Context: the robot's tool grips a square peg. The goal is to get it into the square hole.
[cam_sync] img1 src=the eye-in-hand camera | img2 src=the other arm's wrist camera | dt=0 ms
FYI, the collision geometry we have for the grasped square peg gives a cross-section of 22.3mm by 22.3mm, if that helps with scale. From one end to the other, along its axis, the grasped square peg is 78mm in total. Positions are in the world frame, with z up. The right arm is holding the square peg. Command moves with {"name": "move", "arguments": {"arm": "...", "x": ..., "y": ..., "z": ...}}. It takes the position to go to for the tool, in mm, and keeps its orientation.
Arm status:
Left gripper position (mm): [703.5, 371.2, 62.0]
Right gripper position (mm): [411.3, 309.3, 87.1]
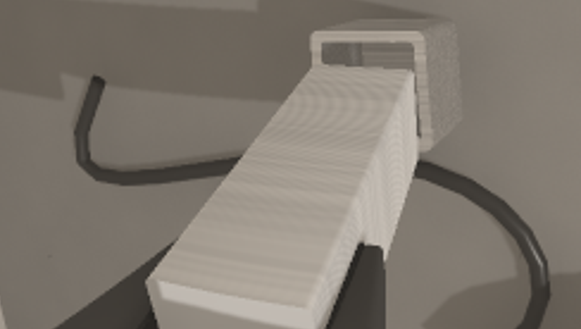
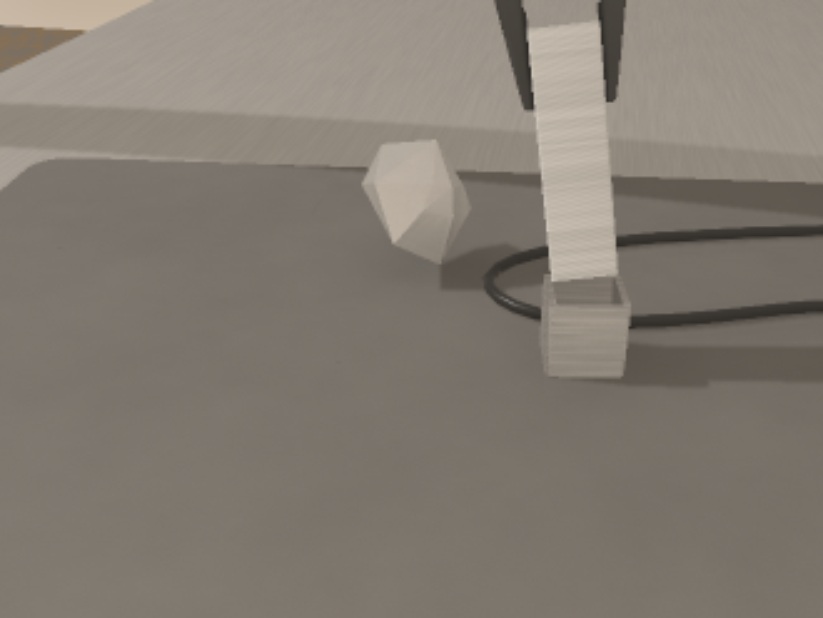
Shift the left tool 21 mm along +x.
{"name": "move", "arguments": {"arm": "left", "x": 724.5, "y": 371.2, "z": 62.0}}
